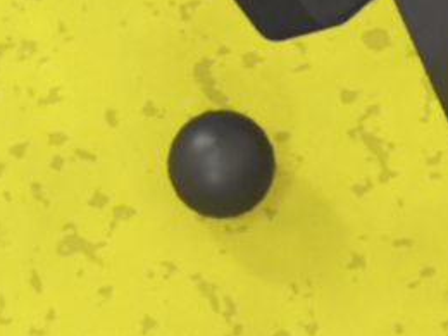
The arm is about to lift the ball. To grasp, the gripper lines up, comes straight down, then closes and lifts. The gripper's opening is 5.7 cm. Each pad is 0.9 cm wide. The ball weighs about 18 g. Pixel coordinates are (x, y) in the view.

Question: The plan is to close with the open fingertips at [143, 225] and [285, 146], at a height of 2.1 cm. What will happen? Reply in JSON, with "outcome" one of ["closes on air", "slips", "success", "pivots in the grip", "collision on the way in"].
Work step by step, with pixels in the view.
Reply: Way in: clear.
The fingers overlap it by 1.7 cm from their tips.
Width at the pads: 3.7 cm
Once gripped, the pads press on it about 15° from head-on.
Weight: about 18 g
Center of mass: [221, 163], 0.7 cm horizontally from the middle of where it's gripped
The pads can hold that.
Answer: {"outcome": "success"}
